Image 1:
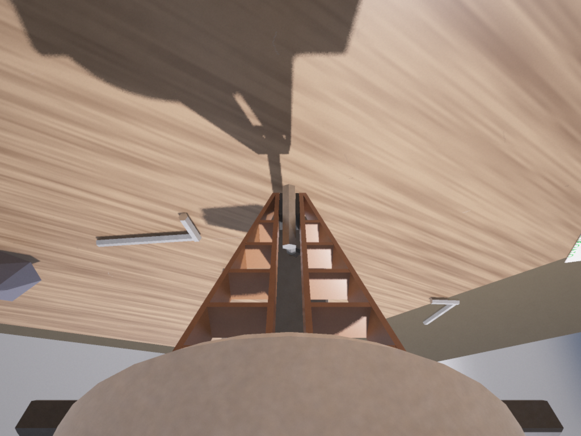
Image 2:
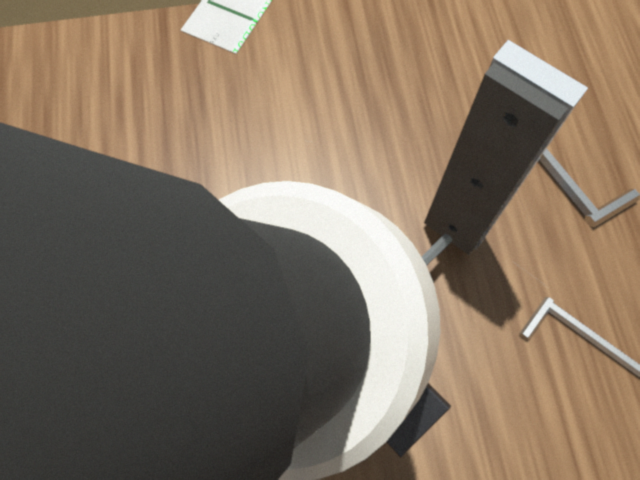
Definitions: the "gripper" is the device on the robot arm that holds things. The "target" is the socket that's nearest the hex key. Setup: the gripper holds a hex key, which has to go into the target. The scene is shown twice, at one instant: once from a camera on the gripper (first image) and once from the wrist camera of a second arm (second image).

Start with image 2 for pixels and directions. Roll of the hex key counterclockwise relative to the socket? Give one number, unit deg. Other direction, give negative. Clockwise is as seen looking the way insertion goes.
0
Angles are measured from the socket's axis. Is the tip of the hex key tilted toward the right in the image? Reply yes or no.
yes
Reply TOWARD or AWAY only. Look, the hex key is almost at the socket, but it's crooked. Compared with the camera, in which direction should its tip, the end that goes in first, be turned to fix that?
TOWARD
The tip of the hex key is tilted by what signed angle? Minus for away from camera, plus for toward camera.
-6°
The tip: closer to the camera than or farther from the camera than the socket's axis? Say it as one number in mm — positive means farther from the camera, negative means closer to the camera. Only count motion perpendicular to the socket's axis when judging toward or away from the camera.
-3
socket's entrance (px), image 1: (295, 251)
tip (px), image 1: (291, 250)
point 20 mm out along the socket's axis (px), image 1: (290, 234)
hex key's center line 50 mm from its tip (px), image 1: (289, 208)
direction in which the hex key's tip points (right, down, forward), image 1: [0.02, 0.45, 0.90]
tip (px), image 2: (448, 237)
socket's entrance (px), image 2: (452, 228)
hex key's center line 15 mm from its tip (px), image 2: (429, 255)
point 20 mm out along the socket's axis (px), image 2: (430, 256)
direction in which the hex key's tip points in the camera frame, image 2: [0.70, -0.61, 0.37]
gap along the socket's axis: 7 mm
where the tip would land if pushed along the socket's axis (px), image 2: (455, 228)
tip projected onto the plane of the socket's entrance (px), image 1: (292, 256)
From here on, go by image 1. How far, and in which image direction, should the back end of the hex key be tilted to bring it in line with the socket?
5° to the left
